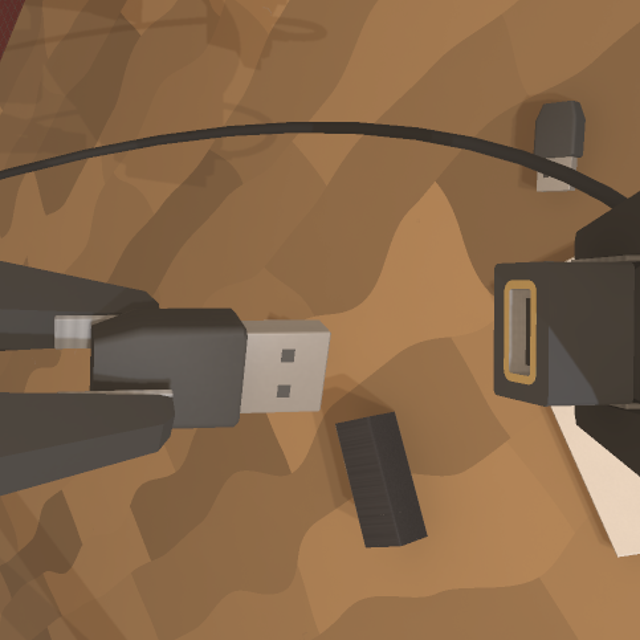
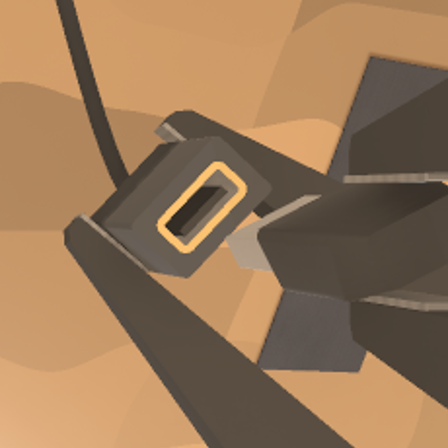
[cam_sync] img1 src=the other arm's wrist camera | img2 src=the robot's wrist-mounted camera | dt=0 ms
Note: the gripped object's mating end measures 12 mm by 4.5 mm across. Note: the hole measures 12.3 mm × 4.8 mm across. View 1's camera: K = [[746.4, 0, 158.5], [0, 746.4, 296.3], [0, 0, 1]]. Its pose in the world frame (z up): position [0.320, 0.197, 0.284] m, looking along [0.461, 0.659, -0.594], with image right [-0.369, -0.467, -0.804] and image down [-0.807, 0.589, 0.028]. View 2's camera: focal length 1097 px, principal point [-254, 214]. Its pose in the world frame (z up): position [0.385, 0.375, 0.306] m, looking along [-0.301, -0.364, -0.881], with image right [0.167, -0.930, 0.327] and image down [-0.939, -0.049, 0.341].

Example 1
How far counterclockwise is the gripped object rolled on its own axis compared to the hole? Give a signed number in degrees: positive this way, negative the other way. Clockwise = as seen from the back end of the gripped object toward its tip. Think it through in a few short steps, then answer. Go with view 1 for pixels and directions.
Across its tip, its midline runs from [315, 404] to [326, 325]
Matched to the hole, that would run from [320, 408] to [320, 322]
So it's rolled about 19° clockwise
=> -19
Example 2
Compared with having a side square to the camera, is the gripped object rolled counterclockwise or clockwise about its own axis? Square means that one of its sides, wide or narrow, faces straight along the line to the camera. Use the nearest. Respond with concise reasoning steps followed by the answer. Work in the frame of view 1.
Across its tip, its midline runs from [315, 404] to [326, 325]
Square to the camera, that would run from [322, 409] to [318, 322]
So it's rolled about 26° clockwise
=> clockwise
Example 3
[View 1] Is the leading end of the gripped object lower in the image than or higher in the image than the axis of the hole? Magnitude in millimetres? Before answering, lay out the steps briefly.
Tip at [320, 365], hole at [519, 331]
Gap along the axis ≈ 29.8 mm
Pushed straight in, it lands at [517, 362]
Its miss has a component of 30.4 px down in the image
Scale that way ≈ 6.97 px/mm
Offset = 30.4 / 6.97 = 4.4 mm
=> lower, 4.4 mm
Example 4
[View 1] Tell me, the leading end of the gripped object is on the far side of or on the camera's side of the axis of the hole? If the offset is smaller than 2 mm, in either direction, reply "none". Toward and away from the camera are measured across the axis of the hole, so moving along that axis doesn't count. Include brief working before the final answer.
View 1: tip at [320, 365], hole at [519, 331]
View 2: tip at [272, 231], hole at [201, 207]
Let g be the gap along the axis, d the offset away from view 1's camera, and s the offset downward in view 1
s ≈ 4.4 mm
In view 1 it looks 24.9 mm out along the axis: 0.82 g + 0.57 d - 0.01 s = 24.9
In view 2 it looks 8.5 mm out along the axis: 0.39 g - 0.74 d - 0.56 s = 8.5
Solving: g = 29.8 mm, d = 0.9 mm
=> none
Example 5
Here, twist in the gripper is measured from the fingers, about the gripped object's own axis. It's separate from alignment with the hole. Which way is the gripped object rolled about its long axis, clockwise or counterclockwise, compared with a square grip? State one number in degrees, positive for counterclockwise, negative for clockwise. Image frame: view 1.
27
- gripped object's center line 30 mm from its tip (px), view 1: [103, 369]
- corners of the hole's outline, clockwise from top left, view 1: [509, 288], [531, 288], [530, 376], [509, 372]
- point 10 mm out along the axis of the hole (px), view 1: [455, 332]
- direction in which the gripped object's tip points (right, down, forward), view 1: [0.99, 0.00, 0.16]
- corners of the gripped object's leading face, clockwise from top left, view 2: [223, 237], [306, 194], [322, 225], [239, 268]
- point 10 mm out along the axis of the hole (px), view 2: [230, 207]
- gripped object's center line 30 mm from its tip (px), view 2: [416, 240]
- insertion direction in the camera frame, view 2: [-0.01, -0.01, 1.00]
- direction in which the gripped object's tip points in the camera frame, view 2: [-0.01, -0.01, 1.00]
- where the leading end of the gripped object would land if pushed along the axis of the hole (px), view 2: [180, 225]
